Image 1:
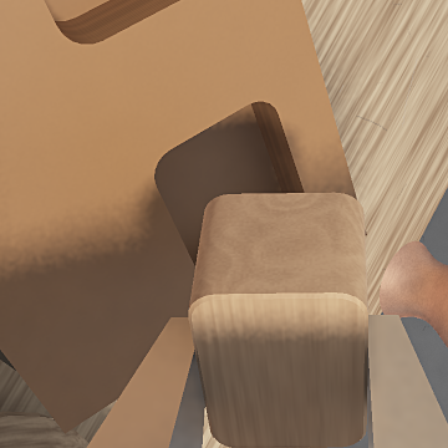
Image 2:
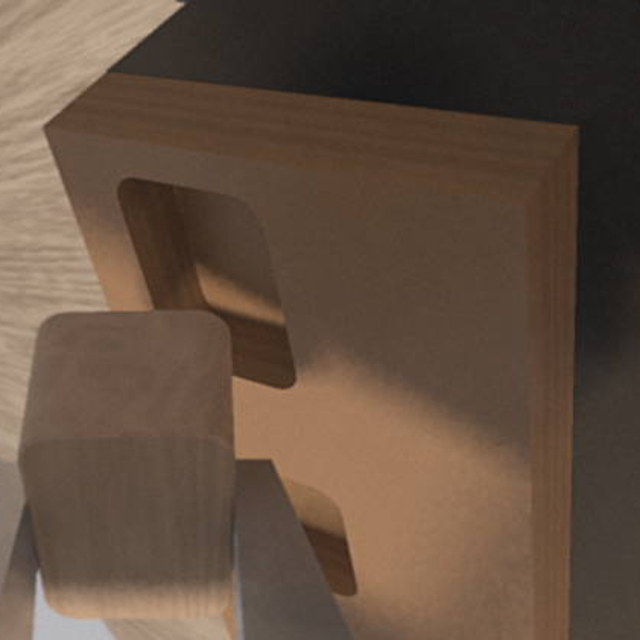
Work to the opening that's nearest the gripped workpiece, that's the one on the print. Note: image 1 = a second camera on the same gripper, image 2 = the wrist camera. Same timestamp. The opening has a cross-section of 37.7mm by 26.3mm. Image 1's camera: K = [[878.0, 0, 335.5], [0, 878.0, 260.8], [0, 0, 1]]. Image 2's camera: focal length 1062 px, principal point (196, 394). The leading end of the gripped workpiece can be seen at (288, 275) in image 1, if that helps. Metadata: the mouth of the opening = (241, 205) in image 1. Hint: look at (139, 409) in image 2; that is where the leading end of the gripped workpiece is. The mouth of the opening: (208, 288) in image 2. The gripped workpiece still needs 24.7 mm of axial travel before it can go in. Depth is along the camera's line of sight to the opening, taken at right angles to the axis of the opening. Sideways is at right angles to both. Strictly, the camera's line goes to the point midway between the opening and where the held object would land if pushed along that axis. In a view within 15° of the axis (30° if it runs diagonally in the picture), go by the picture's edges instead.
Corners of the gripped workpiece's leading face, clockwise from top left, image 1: (205, 194), (361, 192), (360, 343), (227, 344)
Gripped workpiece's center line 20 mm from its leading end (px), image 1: (284, 366)
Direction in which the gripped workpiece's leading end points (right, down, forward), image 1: [0.00, -0.69, 0.72]
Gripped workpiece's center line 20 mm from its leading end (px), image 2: (133, 520)
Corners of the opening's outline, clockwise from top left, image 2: (109, 172), (257, 200), (301, 396), (170, 357)
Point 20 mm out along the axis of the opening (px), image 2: (133, 372)
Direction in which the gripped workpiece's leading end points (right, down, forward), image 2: [0.00, -0.69, 0.72]
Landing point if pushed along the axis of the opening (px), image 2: (232, 301)
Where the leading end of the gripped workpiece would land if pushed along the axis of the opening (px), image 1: (221, 210)
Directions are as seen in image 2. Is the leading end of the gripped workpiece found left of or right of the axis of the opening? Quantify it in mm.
Right, 4.1 mm
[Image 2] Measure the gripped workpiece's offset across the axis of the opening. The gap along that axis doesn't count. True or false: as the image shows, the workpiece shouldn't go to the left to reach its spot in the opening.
False
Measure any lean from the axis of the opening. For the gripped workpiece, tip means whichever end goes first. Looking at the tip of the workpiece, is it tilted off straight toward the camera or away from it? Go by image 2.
Away
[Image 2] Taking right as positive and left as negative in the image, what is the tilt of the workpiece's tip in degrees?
-25.2°
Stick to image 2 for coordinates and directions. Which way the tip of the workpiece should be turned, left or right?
It should be turned to the right.
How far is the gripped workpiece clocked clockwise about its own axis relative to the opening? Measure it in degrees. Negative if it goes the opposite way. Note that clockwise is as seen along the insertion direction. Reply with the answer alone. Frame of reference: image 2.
12.3
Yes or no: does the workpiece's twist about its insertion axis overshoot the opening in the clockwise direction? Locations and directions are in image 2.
Yes
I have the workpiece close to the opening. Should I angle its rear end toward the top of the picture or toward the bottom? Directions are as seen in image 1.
Top
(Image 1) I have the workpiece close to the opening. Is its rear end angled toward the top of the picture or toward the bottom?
Bottom
